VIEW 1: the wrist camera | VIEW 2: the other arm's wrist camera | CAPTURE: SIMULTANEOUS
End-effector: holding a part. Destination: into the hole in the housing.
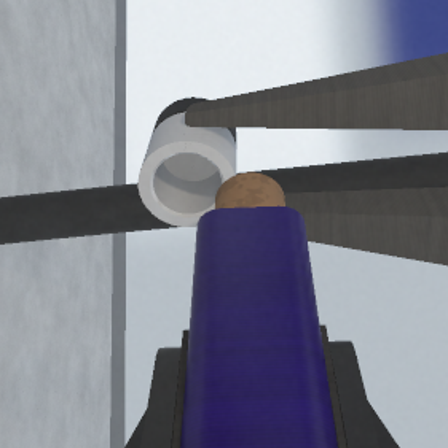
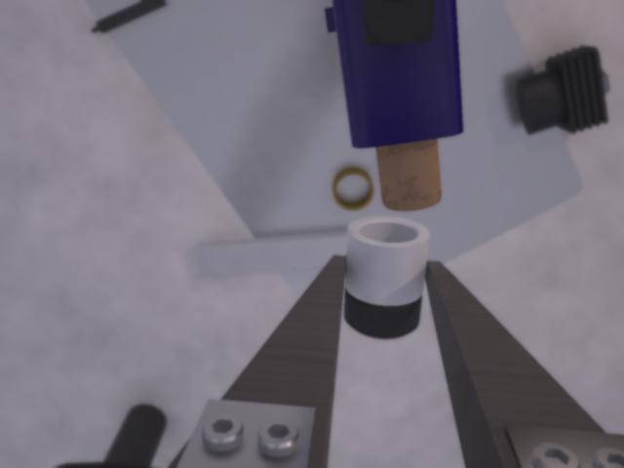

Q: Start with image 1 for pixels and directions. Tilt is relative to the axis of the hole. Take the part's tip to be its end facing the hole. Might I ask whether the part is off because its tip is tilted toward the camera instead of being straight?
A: Yes

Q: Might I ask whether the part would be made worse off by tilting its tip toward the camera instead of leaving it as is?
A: Yes

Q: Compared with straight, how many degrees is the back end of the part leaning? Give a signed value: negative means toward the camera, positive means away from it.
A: +10°

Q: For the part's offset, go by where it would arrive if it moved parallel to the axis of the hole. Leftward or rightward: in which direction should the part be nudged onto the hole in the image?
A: Leftward

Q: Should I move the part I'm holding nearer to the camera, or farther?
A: I should move it farther.

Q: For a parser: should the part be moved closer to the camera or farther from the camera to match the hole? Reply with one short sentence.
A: It should be moved farther from the camera.
